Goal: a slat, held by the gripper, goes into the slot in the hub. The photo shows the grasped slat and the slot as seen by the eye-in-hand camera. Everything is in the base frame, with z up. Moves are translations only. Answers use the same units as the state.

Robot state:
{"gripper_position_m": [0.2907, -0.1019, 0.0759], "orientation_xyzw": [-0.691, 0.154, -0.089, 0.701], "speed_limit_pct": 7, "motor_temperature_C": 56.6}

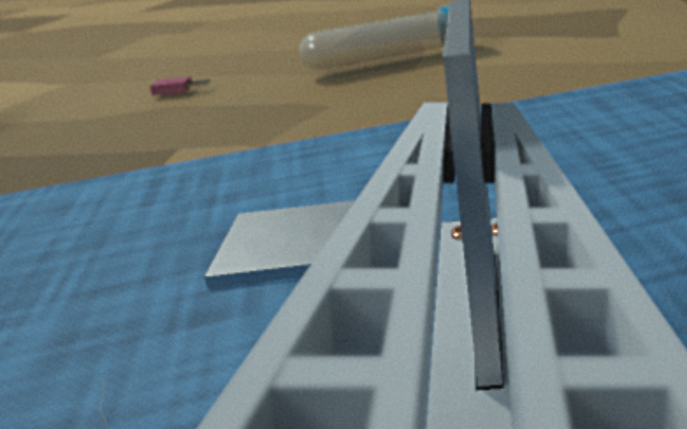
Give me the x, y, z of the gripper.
[0.2907, -0.1019, 0.0759]
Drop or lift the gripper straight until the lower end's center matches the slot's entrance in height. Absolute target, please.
[0.2907, -0.1019, 0.0757]
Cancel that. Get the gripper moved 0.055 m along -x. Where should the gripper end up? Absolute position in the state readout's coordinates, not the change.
[0.2357, -0.1019, 0.0759]
